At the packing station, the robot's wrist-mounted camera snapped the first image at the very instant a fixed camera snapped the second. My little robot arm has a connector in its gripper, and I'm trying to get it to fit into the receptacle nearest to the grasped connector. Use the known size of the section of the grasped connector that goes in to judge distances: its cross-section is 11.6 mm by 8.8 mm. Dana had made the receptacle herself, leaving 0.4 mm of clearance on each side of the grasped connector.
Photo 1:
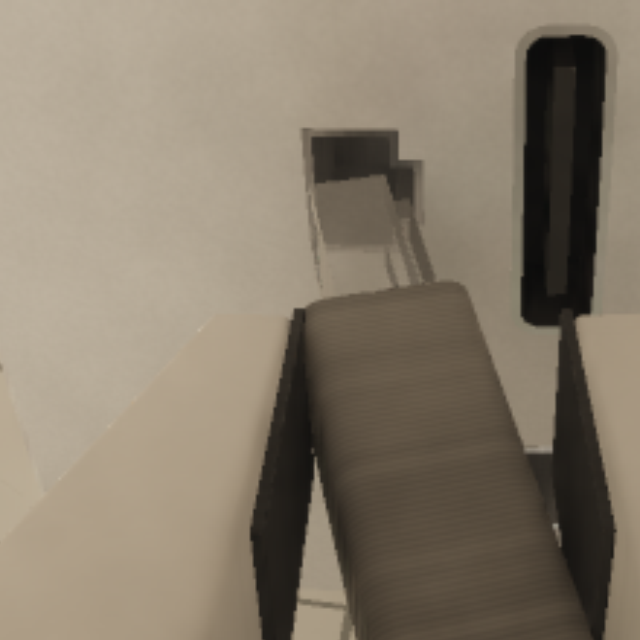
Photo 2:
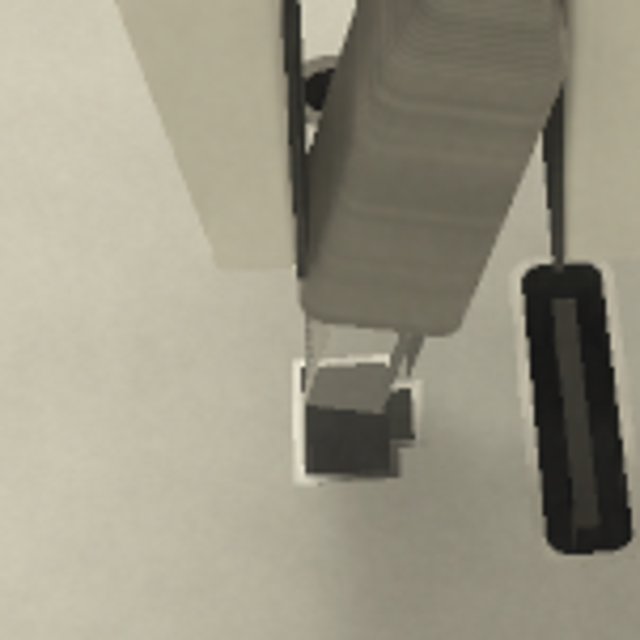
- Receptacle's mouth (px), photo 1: (353, 192)
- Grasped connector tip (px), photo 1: (348, 226)
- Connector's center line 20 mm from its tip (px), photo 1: (396, 398)
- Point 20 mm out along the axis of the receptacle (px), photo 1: (331, 325)
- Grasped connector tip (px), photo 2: (342, 352)
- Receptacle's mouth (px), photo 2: (345, 418)
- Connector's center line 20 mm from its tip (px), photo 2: (392, 217)
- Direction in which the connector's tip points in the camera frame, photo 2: [-0.19, 0.59, 0.78]
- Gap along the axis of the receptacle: 7.2 mm
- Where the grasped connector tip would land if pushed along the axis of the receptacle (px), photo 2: (348, 408)
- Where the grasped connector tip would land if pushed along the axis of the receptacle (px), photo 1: (355, 183)
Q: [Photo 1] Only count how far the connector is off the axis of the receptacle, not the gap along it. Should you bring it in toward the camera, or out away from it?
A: Out away from it
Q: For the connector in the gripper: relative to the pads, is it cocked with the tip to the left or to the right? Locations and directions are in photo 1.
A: Left
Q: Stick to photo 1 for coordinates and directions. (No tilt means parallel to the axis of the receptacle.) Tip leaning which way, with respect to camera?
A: Toward the camera.
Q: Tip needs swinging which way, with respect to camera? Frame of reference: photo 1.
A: Away from the camera.
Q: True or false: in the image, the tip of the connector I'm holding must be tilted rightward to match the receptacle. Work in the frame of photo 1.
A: True
